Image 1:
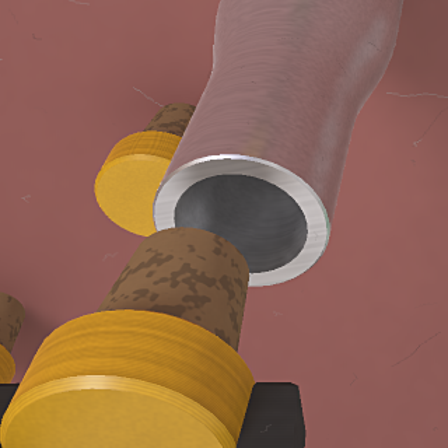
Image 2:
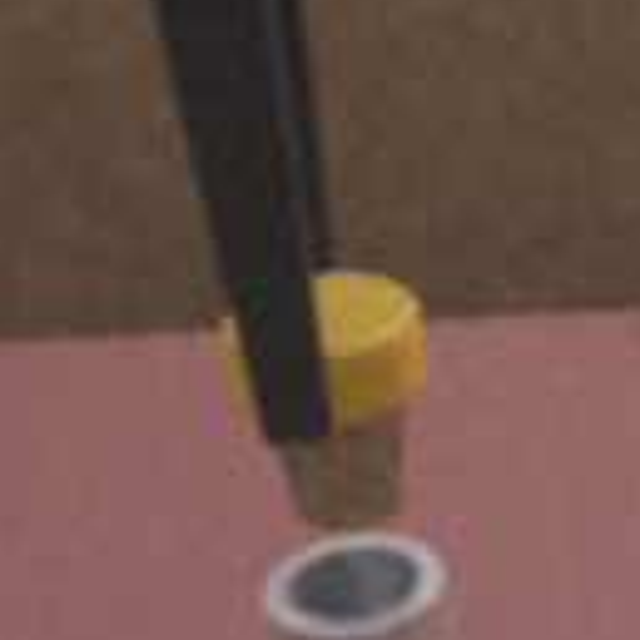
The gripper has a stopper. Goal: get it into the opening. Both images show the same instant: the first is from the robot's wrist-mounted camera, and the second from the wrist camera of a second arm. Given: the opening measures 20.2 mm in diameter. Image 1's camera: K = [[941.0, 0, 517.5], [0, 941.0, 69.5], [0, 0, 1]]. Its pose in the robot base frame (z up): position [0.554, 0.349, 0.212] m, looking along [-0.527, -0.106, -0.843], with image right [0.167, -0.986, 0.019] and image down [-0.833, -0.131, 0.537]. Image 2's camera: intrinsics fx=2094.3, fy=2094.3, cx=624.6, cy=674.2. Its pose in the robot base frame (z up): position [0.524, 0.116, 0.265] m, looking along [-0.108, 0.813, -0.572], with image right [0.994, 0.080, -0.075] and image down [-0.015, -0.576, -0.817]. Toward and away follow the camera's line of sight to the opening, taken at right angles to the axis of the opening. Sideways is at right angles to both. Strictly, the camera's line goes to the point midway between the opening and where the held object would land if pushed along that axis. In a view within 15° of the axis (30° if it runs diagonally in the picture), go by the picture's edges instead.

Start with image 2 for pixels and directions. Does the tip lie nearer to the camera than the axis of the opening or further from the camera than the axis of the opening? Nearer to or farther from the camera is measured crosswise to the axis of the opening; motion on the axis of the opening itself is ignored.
further
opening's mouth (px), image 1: (241, 225)
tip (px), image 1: (192, 269)
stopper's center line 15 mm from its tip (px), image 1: (160, 352)
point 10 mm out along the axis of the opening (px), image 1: (225, 272)
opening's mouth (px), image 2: (353, 581)
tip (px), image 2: (351, 503)
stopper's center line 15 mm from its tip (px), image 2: (335, 412)
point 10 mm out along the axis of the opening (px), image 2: (343, 523)
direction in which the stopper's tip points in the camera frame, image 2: [0.08, 0.82, 0.57]
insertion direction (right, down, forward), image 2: [0.07, 0.82, 0.57]
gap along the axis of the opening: 10.7 mm
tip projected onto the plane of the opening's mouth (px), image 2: (362, 565)
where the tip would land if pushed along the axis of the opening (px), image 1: (211, 219)
